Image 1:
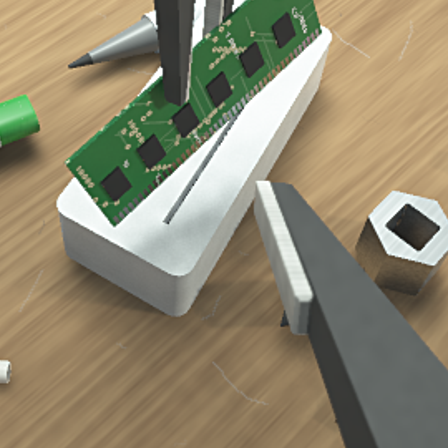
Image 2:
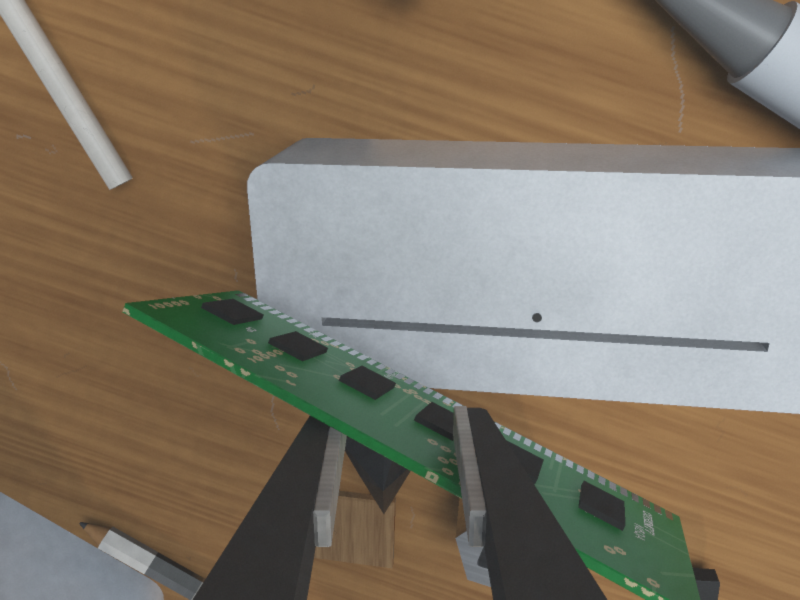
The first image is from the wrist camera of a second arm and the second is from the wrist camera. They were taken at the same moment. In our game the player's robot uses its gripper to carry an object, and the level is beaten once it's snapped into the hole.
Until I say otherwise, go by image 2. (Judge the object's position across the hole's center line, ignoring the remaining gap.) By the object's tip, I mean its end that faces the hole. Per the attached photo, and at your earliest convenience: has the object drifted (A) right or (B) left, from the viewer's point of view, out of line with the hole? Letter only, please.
B

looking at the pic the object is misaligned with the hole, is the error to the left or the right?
to the left

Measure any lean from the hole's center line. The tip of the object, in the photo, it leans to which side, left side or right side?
right

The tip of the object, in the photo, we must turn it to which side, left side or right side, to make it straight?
left

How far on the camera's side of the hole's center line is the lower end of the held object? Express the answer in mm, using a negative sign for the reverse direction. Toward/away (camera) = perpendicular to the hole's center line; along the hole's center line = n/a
-4

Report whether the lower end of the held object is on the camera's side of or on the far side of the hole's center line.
far side

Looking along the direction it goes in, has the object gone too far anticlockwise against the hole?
No

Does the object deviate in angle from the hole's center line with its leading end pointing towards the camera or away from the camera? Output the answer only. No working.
away

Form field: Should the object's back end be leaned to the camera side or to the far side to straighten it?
The back end should be leaned 18° to the far side.

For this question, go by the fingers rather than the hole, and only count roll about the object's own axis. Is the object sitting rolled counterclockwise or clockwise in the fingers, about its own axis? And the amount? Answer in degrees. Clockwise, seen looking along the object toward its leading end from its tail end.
24 degrees clockwise

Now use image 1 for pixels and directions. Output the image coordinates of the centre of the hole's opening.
(230, 123)

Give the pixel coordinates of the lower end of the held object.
(221, 125)

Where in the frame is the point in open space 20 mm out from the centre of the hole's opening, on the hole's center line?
(235, 86)

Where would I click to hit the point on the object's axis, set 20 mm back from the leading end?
(202, 86)

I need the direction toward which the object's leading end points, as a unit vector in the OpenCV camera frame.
[0.37, 0.64, 0.67]

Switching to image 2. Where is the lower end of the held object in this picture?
(438, 397)

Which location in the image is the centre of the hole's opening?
(535, 333)

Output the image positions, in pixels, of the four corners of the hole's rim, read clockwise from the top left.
(329, 317), (759, 342), (757, 351), (330, 326)

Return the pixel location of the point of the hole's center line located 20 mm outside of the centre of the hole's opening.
(539, 381)

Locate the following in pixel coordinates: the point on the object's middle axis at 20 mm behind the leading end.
(408, 423)

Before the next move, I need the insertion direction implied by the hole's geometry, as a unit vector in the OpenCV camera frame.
[0.14, -0.39, 0.91]

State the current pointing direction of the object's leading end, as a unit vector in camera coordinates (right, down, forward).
[0.29, -0.07, 0.95]

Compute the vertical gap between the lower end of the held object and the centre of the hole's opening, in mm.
22

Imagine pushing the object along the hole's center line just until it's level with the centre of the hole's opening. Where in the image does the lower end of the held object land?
(448, 344)

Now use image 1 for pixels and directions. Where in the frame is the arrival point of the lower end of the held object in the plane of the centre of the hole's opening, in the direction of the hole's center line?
(216, 165)

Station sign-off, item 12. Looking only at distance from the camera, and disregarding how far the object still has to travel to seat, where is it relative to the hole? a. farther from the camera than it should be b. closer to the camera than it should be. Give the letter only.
b

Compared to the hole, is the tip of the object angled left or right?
Right.

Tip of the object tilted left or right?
Right
